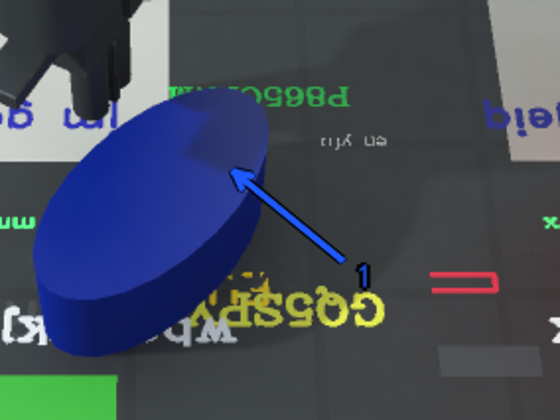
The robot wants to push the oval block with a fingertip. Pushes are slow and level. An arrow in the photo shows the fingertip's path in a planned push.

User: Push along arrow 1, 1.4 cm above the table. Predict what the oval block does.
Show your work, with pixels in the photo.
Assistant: The push goes from (341, 259) to (234, 171).
In the photo, it goes mostly left.
The center of mass is at (154, 221). Projected to the push's height, it's at (154, 227).
The push's line passes above the center of mass.
Pushing left, above the center of mass, turns it counterclockwise.
Answer: It slides, and turns counterclockwise by about 20° (seen from above).
